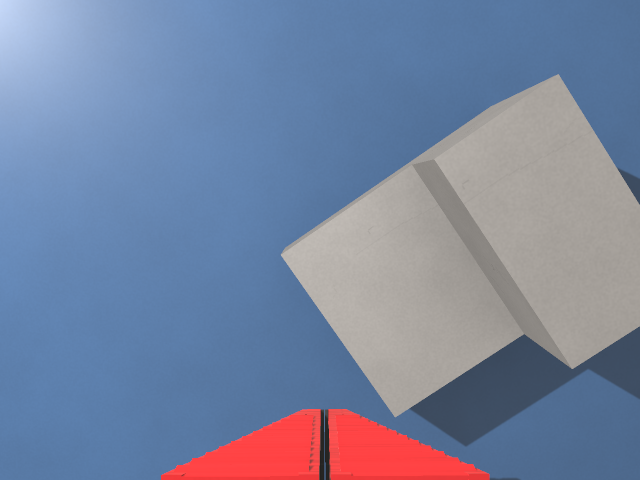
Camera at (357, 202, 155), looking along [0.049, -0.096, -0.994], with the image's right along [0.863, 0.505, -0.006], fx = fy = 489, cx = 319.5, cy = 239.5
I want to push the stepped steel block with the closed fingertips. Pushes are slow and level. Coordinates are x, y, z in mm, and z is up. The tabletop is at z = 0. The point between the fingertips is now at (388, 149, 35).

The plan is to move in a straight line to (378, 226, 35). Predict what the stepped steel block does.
It slides, and turns clockwise by about 20° (seen from above).

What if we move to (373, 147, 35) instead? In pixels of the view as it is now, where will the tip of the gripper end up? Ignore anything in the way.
(269, 406)

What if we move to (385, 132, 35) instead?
(280, 478)

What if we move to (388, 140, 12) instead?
(308, 415)

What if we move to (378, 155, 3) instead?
(306, 349)
